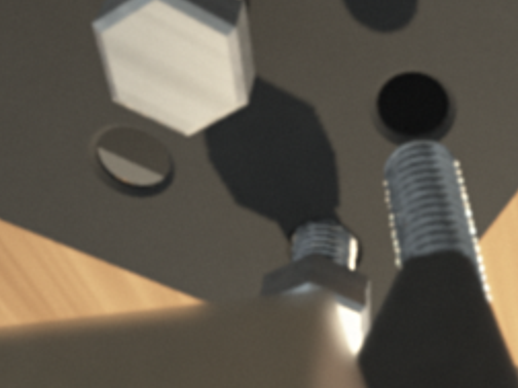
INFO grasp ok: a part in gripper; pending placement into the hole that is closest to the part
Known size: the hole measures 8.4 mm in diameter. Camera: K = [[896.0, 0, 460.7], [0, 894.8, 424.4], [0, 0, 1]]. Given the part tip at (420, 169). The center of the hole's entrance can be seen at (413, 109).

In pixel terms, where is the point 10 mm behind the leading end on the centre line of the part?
(433, 233)

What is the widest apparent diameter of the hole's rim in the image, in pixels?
74 px

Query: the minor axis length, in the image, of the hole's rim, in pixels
67 px

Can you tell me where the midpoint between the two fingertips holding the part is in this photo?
(461, 376)

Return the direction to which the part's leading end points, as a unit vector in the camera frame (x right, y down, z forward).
[-0.16, -0.80, 0.57]

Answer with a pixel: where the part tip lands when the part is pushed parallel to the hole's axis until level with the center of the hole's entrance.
(420, 111)

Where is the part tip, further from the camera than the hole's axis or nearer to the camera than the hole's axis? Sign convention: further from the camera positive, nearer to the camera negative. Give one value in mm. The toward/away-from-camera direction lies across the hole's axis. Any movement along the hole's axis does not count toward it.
0.2

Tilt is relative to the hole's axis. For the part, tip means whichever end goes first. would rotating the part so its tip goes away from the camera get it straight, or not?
yes

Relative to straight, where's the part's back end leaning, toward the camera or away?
It's leaning away from the camera.

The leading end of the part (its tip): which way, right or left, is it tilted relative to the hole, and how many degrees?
Left, 8°

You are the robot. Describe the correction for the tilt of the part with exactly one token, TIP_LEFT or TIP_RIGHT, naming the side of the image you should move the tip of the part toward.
TIP_RIGHT
